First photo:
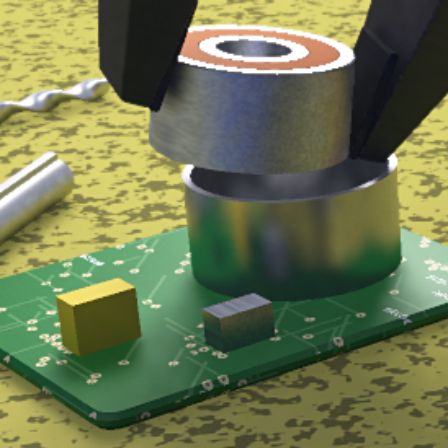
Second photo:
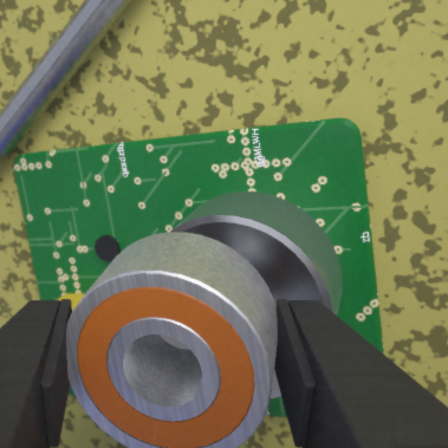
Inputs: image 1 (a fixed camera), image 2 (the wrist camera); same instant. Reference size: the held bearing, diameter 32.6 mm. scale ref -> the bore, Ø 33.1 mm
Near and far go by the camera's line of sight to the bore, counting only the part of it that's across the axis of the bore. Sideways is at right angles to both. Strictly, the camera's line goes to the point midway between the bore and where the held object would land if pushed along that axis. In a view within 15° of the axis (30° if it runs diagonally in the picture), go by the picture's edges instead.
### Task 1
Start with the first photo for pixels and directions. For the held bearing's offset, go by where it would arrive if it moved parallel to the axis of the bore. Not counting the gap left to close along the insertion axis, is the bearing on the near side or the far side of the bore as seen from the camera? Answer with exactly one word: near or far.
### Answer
near
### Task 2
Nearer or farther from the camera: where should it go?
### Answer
farther
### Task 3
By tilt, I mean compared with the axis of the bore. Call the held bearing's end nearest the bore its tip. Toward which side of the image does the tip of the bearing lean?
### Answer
Left
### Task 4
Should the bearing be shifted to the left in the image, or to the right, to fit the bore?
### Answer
It should be shifted to the right.
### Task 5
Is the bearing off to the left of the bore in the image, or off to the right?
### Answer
It's off to the left.
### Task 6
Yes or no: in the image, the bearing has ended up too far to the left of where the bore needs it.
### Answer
Yes
